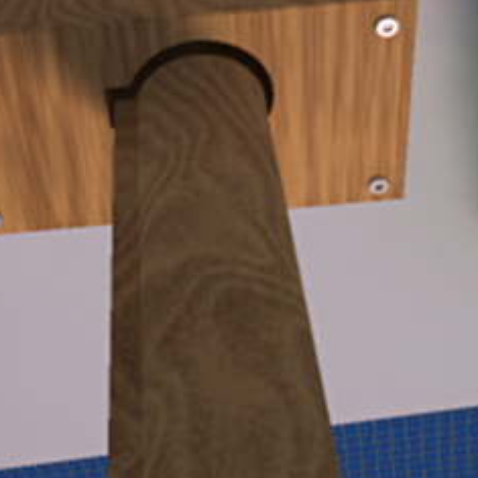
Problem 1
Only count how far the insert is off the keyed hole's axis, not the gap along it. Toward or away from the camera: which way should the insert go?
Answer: Toward the camera
